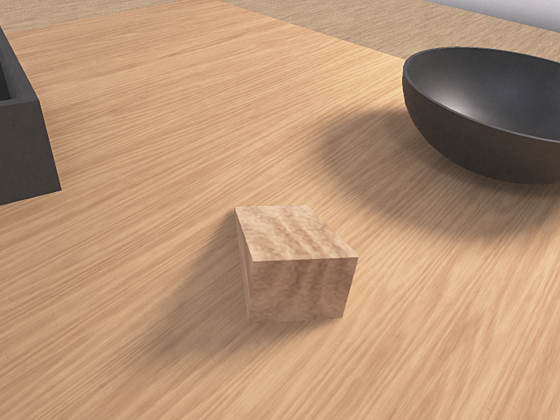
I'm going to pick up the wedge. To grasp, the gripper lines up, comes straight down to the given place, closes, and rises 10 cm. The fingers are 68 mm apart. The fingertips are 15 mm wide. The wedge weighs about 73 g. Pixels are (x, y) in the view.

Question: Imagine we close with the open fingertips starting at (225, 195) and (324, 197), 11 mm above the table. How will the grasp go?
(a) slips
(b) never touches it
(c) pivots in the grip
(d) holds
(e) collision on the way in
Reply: b
